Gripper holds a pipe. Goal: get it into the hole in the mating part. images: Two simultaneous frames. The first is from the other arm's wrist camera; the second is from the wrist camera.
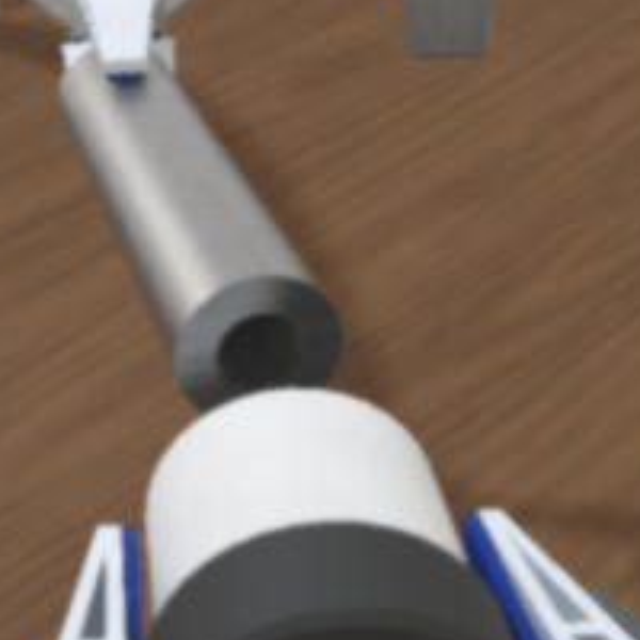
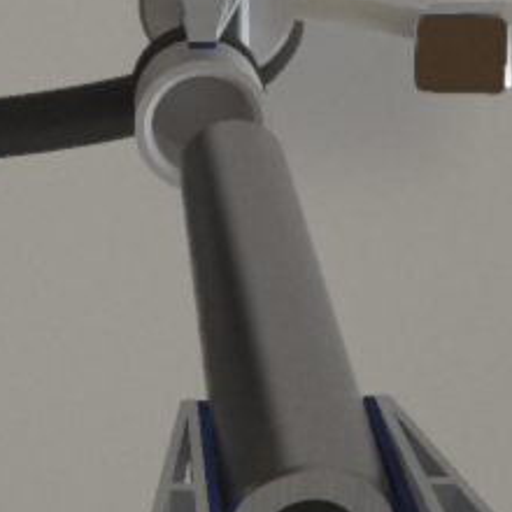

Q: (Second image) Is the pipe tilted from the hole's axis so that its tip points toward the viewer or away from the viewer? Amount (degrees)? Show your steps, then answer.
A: If it were straight, the pipe would be seen about 20° from end-on
It's seen about 30° from end-on
Its tail end leans 30 - 20 = 10° away from the viewer, so its tip points toward the viewer
Answer: toward, 10 deg
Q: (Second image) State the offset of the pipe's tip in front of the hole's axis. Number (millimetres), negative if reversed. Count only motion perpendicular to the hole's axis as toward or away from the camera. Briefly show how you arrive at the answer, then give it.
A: The second image: tip at (232,168), hole at (203,128)
The first image: tip at (258,352), hole at (290,512)
Let g be the gap along the axis, d the offset away from the second image's camera, and s the offset to the right in the second image
s ≈ 4.9 mm
In the second image it looks 10.9 mm out along the axis: 0.3 g + 0.95 d - 0.03 s = 10.9
In the first image it looks 24.0 mm out along the axis: 0.6 g + 0.29 d + 0.74 s = 24.0
Solving: g = 33.4 mm, d = 1.1 mm
Answer: -1.1
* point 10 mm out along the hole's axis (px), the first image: (280,468)
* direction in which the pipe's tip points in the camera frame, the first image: [0.15, 0.43, -0.89]
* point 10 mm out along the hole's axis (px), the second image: (205,139)
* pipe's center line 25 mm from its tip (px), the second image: (244,222)
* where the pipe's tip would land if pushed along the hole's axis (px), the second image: (222,128)
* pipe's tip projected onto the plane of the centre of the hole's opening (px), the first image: (288,480)
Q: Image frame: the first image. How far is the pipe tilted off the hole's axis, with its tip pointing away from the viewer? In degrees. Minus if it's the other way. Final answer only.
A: +3
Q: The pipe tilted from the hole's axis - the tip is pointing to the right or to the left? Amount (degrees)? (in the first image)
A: right, 9 deg
